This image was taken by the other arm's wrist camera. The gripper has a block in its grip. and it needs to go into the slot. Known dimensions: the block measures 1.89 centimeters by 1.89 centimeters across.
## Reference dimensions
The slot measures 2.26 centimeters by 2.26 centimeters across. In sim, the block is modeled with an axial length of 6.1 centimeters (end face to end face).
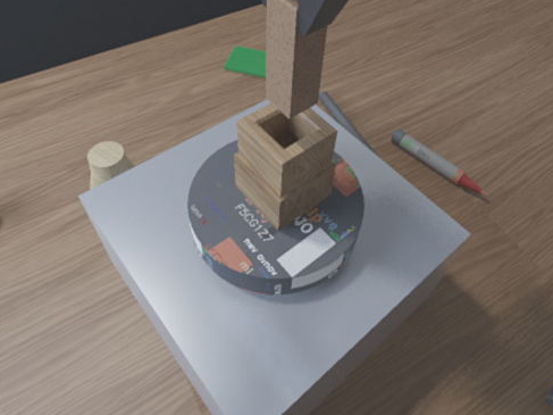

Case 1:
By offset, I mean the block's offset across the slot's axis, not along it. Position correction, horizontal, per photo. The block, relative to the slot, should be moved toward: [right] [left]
Left
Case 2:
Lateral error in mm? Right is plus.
1.5 mm
